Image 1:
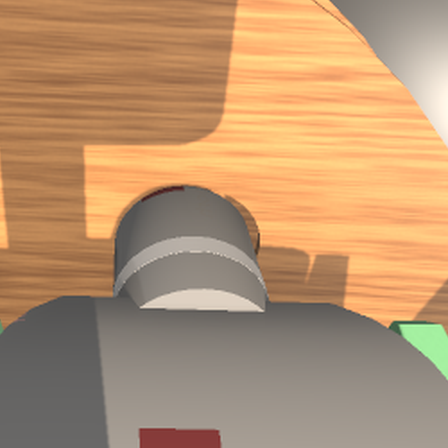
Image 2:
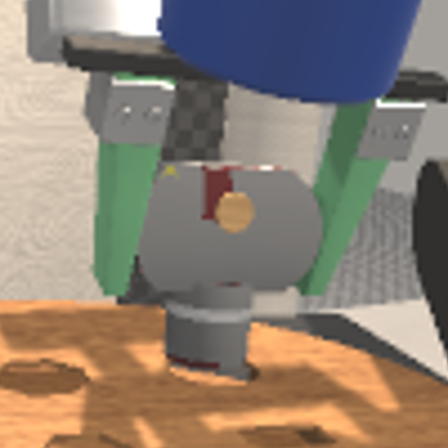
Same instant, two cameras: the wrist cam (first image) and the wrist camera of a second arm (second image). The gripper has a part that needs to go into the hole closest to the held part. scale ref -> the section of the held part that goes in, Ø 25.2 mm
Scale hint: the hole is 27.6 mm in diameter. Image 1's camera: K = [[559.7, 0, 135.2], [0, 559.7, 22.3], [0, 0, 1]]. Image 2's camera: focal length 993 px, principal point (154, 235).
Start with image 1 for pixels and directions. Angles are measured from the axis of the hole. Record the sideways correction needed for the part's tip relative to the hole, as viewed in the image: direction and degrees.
Right, 2°
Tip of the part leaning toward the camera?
No
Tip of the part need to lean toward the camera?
Yes
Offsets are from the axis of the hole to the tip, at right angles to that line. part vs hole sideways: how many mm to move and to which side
1.4 mm, right
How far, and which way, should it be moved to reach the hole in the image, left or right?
1.4 mm right
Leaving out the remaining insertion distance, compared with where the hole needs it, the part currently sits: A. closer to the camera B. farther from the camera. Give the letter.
A
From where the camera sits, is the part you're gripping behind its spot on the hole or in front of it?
In front
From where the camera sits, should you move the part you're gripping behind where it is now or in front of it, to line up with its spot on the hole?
Behind
